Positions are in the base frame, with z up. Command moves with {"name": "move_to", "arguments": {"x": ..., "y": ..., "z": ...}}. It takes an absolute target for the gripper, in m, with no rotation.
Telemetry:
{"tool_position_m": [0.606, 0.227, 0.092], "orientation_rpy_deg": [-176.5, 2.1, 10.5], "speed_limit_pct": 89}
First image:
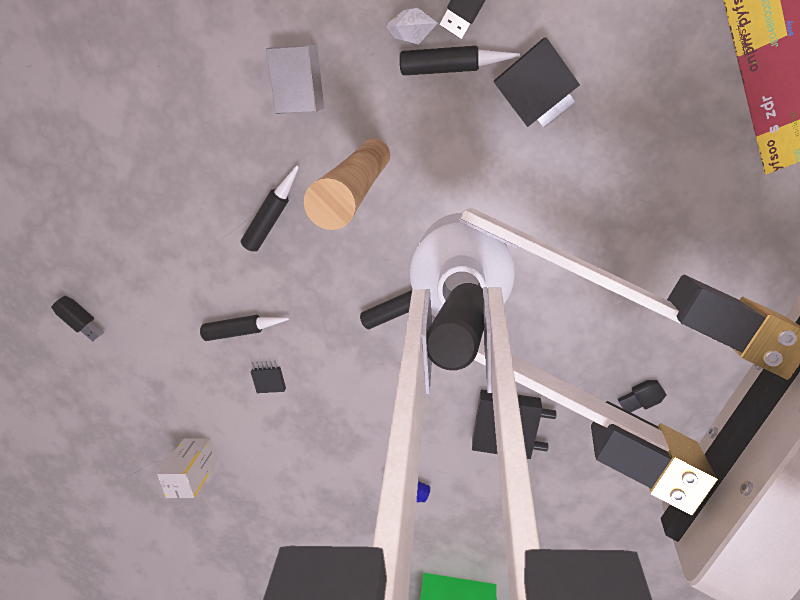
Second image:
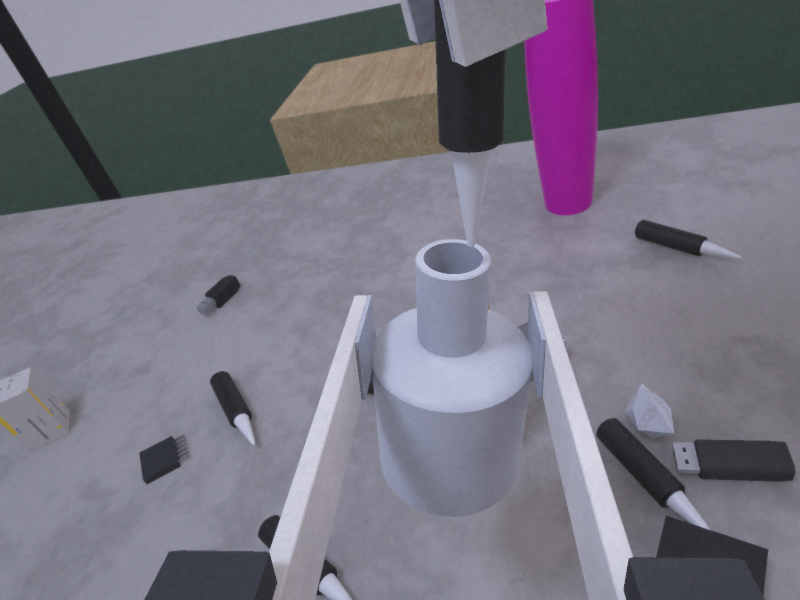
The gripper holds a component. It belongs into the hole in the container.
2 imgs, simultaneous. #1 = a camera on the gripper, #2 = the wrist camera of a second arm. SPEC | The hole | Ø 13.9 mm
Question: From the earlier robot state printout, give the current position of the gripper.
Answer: [0.606, 0.227, 0.092]
